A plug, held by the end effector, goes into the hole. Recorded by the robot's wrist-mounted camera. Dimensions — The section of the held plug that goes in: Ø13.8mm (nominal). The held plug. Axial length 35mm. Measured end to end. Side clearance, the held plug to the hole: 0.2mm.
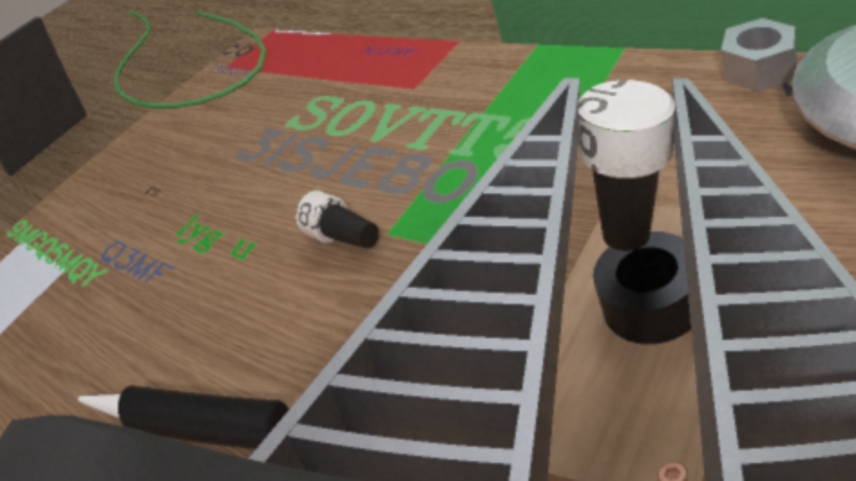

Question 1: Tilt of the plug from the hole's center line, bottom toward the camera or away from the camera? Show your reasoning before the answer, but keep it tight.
If it were straight, the plug would be seen about 46° from end-on
It's seen about 51° from end-on
Its top leans 51 - 46 = 5° away from the camera, so its bottom points toward the camera
=> Toward
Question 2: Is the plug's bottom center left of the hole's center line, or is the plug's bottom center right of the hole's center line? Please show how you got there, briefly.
Bottom at (626, 235), hole at (646, 269)
Gap along the axis ≈ 8.6 mm
Pushed straight in, it lands at (632, 261)
Its miss has a component of 12.6 px left
Scale that way ≈ 4.45 px/mm
Offset = 12.6 / 4.45 = 2.8 mm
=> Left
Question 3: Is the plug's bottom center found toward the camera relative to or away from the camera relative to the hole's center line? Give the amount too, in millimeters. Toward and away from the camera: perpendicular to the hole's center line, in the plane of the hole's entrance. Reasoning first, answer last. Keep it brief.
Bottom at (626, 235), hole at (646, 269)
Gap along the axis ≈ 8.6 mm
Pushed straight in, it lands at (632, 261)
Its miss has a component of 10.2 px away from the camera
Scale that way ≈ 3.14 px/mm
Offset = 10.2 / 3.14 = 3.2 mm
=> 3.2 mm away
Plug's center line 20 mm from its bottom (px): (626, 161)
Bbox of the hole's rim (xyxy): [615, 246, 678, 292]
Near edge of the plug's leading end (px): (629, 250)
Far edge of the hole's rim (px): (641, 247)
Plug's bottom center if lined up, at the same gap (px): (641, 243)
